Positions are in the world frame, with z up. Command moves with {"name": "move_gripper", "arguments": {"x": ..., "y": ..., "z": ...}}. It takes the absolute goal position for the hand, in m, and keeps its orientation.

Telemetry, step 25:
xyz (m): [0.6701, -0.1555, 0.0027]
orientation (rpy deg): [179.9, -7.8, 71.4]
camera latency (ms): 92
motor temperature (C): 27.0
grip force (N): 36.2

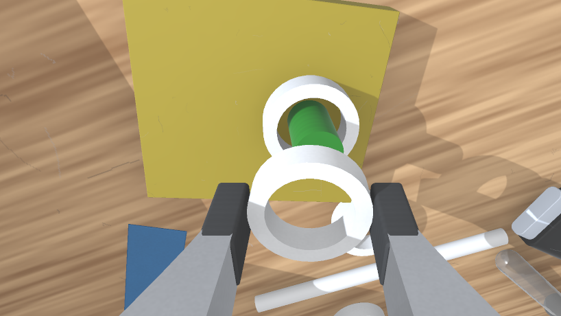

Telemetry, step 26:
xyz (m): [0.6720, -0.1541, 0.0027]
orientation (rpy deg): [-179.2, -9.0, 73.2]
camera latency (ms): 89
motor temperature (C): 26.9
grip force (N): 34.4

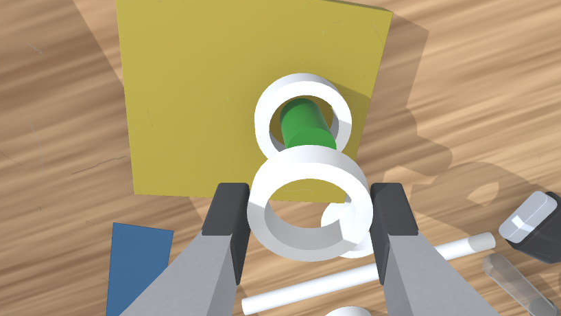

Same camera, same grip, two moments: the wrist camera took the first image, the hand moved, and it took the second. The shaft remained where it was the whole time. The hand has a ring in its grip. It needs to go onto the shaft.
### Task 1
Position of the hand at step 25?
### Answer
[0.6701, -0.1555, 0.0027]
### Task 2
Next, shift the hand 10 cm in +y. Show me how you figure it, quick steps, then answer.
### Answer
Now at [0.6720, -0.1541, 0.0027]
Move by [0.0000, 0.1000, 0.0000]
x: 0.6720 + 0.0000 = 0.6720
y: -0.1541 + 0.1000 = -0.0541
z: 0.0027 + 0.0000 = 0.0027
So: {"name": "move_gripper", "arguments": {"x": 0.6720, "y": -0.0541, "z": 0.0027}}
